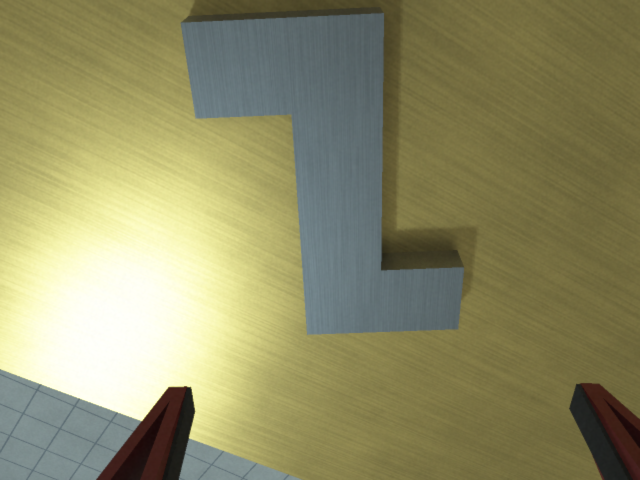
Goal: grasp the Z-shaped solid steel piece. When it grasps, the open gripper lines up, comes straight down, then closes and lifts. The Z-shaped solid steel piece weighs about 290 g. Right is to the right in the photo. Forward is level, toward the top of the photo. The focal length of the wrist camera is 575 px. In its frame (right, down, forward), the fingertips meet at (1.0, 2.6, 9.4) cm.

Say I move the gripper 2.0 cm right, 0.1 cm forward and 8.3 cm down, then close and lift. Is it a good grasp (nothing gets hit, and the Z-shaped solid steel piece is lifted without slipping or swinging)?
No.

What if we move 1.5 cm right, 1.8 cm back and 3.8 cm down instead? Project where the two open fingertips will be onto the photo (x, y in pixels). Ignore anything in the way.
(293, 333) and (555, 331)

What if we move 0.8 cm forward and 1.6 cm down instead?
(204, 300) and (549, 297)

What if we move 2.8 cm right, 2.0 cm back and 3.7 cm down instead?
(352, 342) and (614, 340)

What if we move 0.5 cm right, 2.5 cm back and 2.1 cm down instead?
(245, 410) and (529, 407)

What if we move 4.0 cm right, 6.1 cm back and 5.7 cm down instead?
(381, 406) and (586, 405)
